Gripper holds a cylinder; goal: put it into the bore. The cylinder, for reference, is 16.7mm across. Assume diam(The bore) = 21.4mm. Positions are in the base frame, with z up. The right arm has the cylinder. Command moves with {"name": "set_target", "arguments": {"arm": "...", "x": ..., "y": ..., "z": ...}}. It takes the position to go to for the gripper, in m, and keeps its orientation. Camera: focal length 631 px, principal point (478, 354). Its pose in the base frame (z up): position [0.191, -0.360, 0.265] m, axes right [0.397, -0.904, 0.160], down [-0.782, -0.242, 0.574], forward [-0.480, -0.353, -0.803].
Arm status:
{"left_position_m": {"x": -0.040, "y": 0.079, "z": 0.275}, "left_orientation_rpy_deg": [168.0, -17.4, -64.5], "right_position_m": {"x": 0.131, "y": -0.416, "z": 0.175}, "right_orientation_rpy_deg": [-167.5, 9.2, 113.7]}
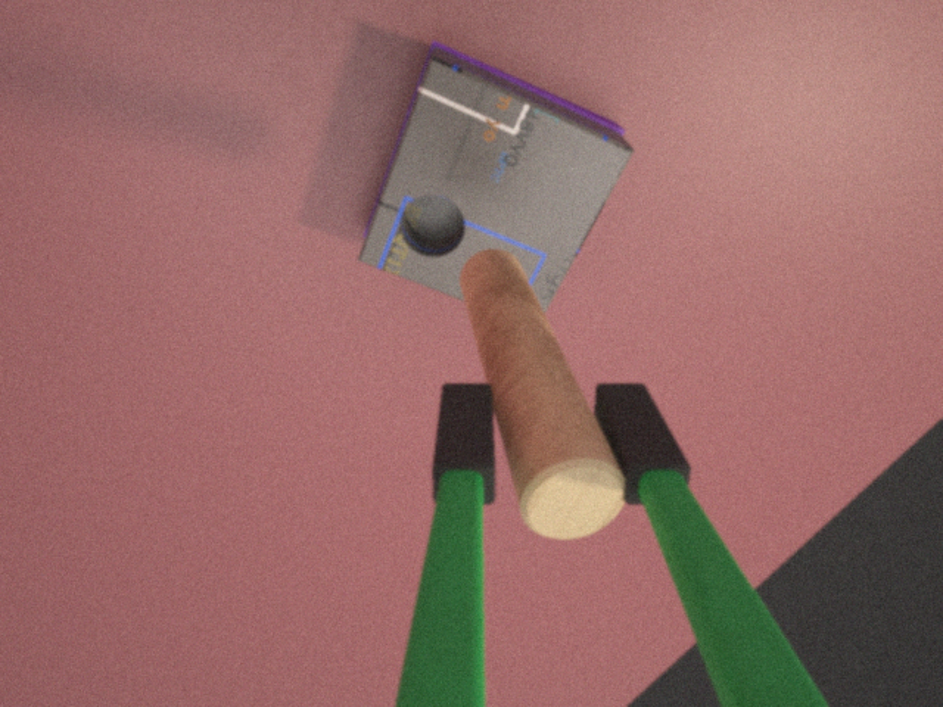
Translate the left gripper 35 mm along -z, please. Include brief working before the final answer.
Now at {"x": -0.040, "y": 0.079, "z": 0.275}
Move by {"x": 0.000, "y": 0.000, "z": -0.035}
x: -0.040 + 0.000 = -0.040
y: 0.079 + 0.000 = 0.079
z: 0.275 - 0.035 = 0.240
Answer: {"name": "set_target", "arguments": {"arm": "left", "x": -0.040, "y": 0.079, "z": 0.240}}
